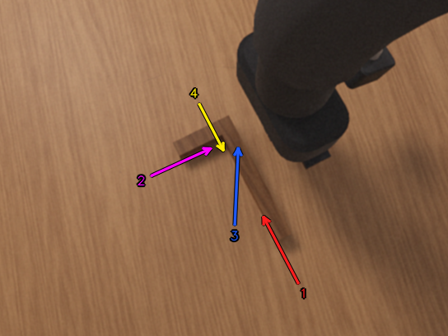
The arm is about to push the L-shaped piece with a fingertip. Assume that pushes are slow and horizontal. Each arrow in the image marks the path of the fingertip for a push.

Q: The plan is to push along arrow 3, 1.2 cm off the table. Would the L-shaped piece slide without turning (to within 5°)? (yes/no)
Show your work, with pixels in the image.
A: The push goes from [234, 224] to [238, 148].
In the image, it goes mostly up.
The center of mass is at [237, 167].
The push's line passes through the center of mass.
Pushing up, through the center of mass, slides it with almost no turn.
Answer: yes
